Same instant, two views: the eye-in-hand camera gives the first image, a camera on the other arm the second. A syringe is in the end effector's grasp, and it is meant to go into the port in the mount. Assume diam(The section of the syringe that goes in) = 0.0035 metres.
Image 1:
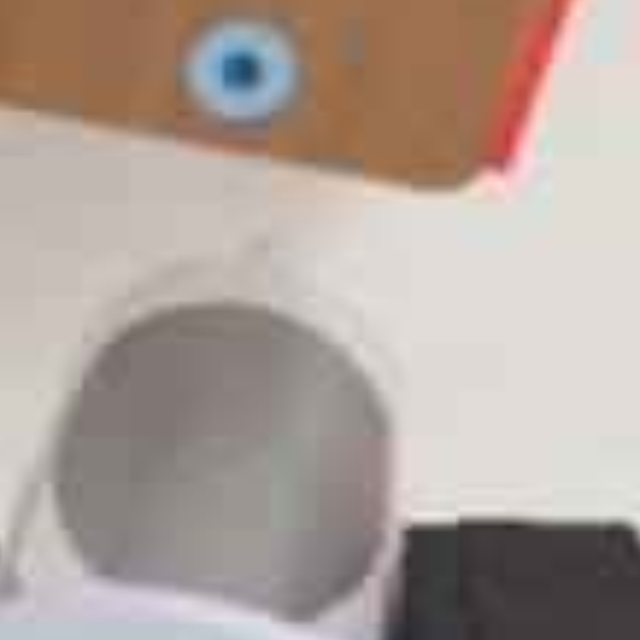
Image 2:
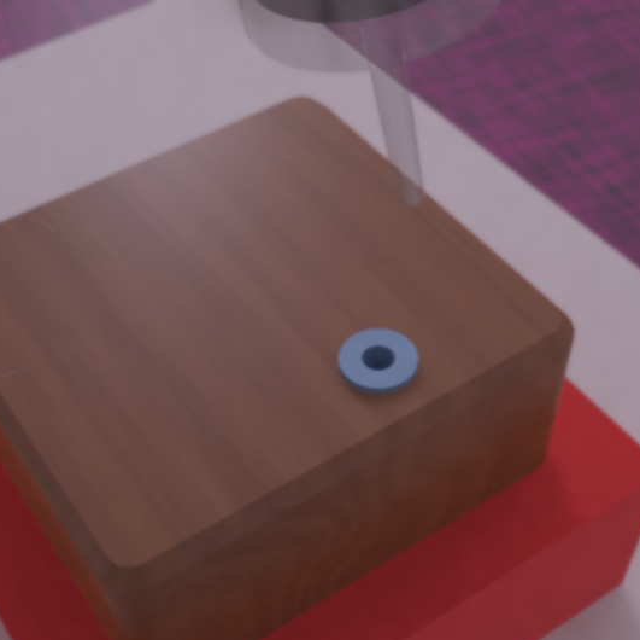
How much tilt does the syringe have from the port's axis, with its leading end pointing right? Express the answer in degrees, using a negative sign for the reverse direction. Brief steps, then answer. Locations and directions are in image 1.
Leading end at (269, 248)
30 mm back along its center line: (225, 465)
If it were straight, that would be at (286, 512)
The difference has a component of 58.6 px left
At about 15.51 px/mm, that's 58.6 / 15.51 = 3.8 mm
Its tail end leans asin(3.8 / 30) = 7° that way, so its leading end points right
Final answer: 7
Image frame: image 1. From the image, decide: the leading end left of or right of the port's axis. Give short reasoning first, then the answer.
Leading end at (269, 248), port at (240, 71)
Gap along the axis ≈ 25.1 mm
Pushed straight in, it lands at (260, 93)
Its miss has a component of 18.5 px right
Scale that way ≈ 10.89 px/mm
Offset = 18.5 / 10.89 = 1.7 mm
Final answer: Right
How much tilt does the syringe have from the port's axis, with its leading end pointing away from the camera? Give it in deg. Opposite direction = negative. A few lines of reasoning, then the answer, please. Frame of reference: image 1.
If it were straight, the syringe would be seen about 35° from end-on
It's seen about 28° from end-on
Its tail end leans 35 - 28 = 7° towards the camera, so its leading end points away from the camera
Final answer: 7
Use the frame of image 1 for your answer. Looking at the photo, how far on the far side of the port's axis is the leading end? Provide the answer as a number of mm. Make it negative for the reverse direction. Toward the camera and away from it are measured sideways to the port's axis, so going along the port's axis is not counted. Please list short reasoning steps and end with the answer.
Image 1: leading end at (269, 248), port at (240, 71)
Image 2: leading end at (410, 197), port at (378, 357)
Let g be the gap along the axis, d the offset away from image 1's camera, and s the offset to the right in image 1
s ≈ 1.7 mm
In image 1 it looks 14.3 mm out along the axis: 0.49 g + 0.87 d - 0.01 s = 14.3
In image 2 it looks 16.7 mm out along the axis: 0.67 g - 0.44 d + 0.6 s = 16.7
Solving: g = 25.0 mm, d = 2.4 mm
Final answer: 2.4
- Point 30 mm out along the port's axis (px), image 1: (248, 260)
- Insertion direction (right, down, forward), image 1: [0.01, -0.44, 0.90]
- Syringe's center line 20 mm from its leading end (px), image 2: (380, 26)
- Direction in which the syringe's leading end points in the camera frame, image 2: [0.21, 0.58, 0.79]
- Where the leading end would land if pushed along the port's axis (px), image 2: (402, 358)
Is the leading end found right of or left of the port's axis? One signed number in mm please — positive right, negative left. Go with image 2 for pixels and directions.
2.9
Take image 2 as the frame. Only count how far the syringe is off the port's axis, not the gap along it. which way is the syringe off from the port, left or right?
right
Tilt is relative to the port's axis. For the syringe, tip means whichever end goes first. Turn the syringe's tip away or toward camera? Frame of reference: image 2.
toward
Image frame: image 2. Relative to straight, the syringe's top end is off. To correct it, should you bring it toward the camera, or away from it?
away
